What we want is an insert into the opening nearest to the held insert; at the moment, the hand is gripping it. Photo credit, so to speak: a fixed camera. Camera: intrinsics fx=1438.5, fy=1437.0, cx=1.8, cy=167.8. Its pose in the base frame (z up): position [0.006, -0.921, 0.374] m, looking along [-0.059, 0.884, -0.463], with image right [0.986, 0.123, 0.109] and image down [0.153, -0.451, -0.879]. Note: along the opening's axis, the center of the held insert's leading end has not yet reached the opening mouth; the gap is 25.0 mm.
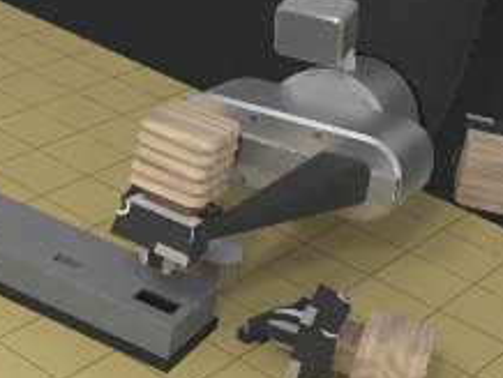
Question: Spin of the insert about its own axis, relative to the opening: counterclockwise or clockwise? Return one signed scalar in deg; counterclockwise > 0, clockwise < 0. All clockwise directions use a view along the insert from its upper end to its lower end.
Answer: 0
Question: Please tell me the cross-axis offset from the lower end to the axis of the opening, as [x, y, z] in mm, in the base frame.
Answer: [3.1, 11.6, 0.0]
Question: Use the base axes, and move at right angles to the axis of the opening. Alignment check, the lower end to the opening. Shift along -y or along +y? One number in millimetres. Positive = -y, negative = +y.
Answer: -11.6
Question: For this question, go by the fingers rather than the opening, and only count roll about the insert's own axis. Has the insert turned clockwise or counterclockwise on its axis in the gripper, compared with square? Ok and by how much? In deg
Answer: 0°
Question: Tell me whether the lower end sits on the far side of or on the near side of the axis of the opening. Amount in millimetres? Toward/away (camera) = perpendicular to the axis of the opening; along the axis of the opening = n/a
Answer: near side, 11.8 mm
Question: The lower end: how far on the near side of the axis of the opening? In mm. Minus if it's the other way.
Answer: +11.8
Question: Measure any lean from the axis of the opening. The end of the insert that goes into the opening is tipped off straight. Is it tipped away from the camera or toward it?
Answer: toward
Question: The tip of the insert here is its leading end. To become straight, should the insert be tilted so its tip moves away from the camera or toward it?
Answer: It should be tilted so its tip moves away from the camera.
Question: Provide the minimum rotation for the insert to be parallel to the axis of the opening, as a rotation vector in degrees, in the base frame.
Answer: [2, -2, 0]
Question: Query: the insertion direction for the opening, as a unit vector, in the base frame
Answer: [0.00, 0.00, -1.00]
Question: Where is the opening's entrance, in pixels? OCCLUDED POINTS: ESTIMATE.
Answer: [157, 301]
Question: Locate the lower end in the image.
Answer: [158, 266]
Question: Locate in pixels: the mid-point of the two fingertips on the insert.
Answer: [164, 218]
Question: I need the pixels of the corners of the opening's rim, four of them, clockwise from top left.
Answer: [134, 297], [144, 289], [180, 304], [170, 313]
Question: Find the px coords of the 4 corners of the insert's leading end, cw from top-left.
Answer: [143, 263], [149, 258], [174, 269], [167, 274]
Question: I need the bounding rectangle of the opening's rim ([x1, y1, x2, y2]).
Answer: [134, 289, 180, 313]
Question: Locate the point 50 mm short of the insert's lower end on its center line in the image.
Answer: [182, 166]
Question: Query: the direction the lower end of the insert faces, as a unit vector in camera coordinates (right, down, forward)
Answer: [-0.15, 0.89, 0.43]
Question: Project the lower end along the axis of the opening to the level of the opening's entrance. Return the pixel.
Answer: [149, 313]
